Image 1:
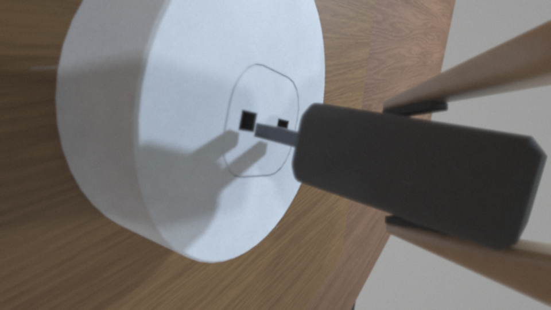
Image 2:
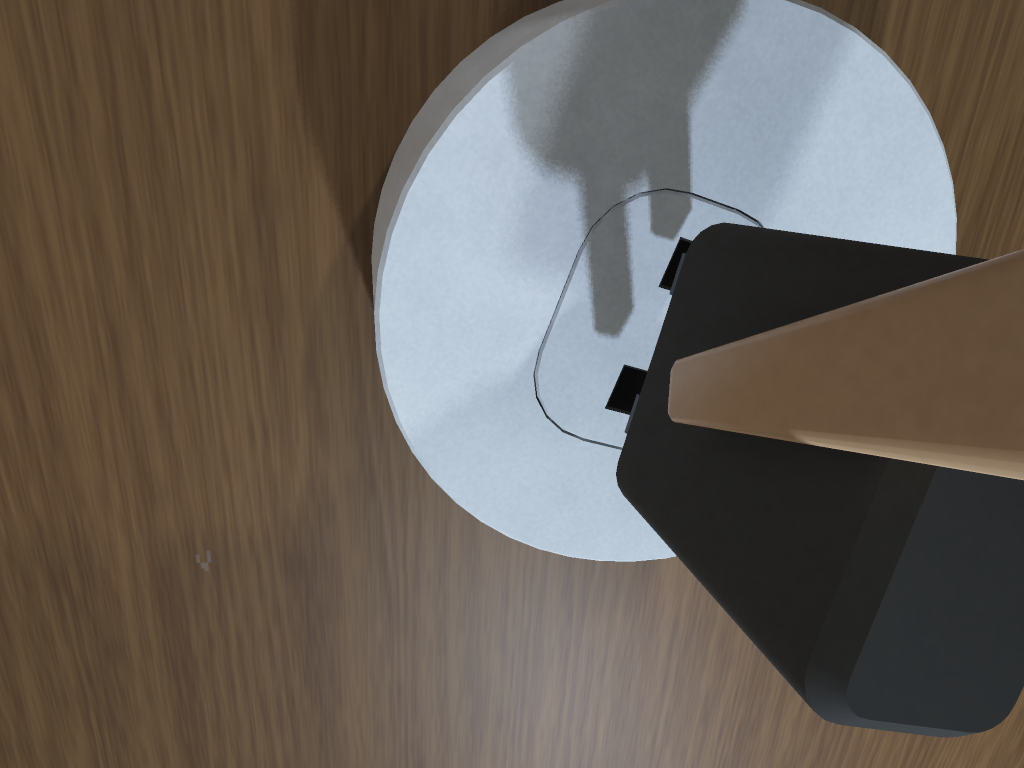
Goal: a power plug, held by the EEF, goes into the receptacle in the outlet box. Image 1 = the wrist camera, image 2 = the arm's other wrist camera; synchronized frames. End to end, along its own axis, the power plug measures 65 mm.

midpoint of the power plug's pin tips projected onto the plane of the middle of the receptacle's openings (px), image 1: [266, 129]
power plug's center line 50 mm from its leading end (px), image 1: [453, 174]
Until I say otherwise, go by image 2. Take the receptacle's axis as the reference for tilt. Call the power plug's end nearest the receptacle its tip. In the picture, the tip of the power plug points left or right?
left
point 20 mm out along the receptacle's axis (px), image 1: [323, 136]
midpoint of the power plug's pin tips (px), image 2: [663, 346]
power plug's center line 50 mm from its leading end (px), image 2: [875, 462]
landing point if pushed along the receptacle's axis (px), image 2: [648, 330]
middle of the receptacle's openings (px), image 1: [266, 124]
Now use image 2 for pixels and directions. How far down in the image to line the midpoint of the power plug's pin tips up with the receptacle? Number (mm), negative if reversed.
+0.3
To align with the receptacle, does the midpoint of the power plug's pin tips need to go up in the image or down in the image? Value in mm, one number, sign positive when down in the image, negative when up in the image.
+0.3
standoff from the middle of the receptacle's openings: 6.9 mm
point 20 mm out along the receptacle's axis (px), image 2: [706, 385]
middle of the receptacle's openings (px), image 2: [657, 331]
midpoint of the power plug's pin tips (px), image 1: [284, 133]
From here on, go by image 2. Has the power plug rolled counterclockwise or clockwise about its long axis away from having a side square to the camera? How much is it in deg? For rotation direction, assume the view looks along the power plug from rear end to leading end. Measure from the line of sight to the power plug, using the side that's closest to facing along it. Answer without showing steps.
counterclockwise, 12.7°
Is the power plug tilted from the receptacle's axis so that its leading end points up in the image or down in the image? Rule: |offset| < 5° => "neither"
down
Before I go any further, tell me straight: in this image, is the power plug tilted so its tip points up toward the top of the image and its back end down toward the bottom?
No
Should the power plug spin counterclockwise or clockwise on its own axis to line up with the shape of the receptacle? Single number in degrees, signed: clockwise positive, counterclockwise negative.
+1.7
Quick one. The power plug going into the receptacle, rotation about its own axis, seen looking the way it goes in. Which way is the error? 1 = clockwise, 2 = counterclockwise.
2
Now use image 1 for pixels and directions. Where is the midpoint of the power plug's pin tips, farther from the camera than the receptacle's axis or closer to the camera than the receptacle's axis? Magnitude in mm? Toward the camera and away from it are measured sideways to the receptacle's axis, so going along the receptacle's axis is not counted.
farther, 0.2 mm
